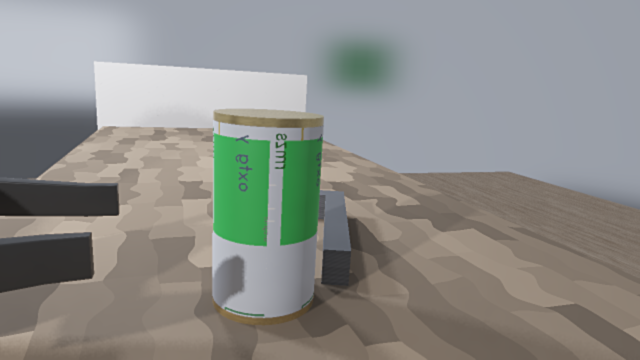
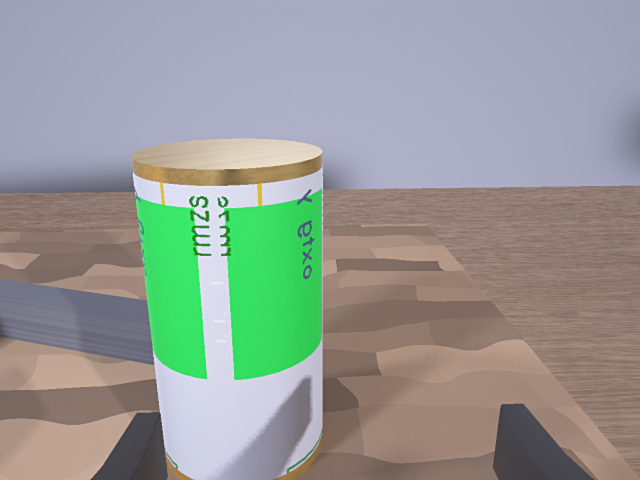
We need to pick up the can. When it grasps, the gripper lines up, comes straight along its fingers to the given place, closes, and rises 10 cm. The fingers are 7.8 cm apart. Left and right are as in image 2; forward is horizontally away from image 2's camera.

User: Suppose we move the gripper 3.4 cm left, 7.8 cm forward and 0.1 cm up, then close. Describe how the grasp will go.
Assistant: It's held firmly, and lifts cleanly.

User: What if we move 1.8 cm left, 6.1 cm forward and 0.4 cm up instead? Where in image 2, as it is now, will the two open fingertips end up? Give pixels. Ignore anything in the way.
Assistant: [158, 311] and [388, 307]

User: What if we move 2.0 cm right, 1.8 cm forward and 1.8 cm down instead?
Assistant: [261, 452] and [540, 445]

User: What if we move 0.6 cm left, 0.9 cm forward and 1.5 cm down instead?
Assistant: [155, 469] and [454, 461]

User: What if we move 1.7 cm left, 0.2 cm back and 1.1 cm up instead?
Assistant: [81, 410] and [429, 402]

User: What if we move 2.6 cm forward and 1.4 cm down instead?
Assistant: [195, 423] and [464, 416]

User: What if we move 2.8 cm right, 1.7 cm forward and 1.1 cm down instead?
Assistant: [290, 435] and [575, 428]
